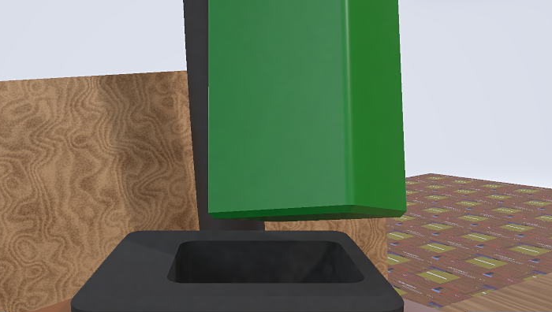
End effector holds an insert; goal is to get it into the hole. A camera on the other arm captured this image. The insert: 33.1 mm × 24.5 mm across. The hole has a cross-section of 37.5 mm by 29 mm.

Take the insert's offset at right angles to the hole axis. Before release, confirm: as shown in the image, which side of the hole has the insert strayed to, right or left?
Right
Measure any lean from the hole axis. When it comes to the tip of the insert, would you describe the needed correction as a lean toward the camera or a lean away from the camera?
Away
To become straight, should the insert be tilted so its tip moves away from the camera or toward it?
It should be tilted so its tip moves away from the camera.
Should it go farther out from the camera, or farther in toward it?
Farther out from the camera, 2 mm.
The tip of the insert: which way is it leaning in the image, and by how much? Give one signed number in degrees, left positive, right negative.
-2°
